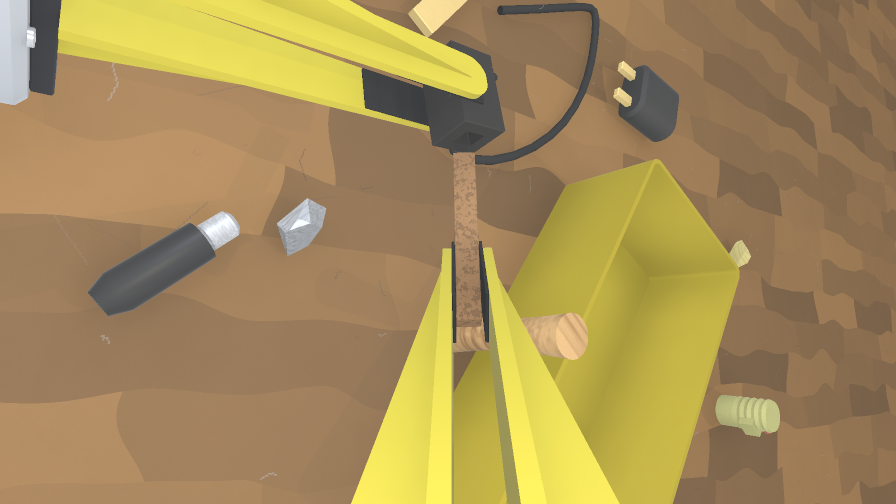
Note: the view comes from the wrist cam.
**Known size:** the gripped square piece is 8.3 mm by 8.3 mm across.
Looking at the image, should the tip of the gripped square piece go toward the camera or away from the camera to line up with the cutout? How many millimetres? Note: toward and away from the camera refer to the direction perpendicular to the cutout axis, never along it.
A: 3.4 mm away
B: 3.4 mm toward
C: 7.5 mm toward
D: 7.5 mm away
B
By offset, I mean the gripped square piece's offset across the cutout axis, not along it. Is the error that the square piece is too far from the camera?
Yes
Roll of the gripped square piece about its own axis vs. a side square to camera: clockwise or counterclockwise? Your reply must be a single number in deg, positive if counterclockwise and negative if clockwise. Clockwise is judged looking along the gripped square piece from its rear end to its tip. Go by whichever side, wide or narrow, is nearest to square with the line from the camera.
-2
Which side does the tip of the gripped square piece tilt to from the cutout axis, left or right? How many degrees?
right, 7 degrees
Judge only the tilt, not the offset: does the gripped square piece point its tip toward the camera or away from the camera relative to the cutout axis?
away
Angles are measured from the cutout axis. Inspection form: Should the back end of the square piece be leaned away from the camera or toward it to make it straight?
The back end should be leaned 10° away from the camera.
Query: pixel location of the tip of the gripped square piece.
(463, 158)
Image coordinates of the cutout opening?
(468, 139)
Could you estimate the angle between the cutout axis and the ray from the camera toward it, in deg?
63 degrees
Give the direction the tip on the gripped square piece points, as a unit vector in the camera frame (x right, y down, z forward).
[-0.02, -0.91, 0.42]
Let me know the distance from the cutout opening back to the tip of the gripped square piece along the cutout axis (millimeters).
6.2 mm
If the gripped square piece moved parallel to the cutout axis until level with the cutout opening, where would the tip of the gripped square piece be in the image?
(461, 144)
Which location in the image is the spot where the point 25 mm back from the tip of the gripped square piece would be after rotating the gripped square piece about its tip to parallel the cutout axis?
(474, 219)
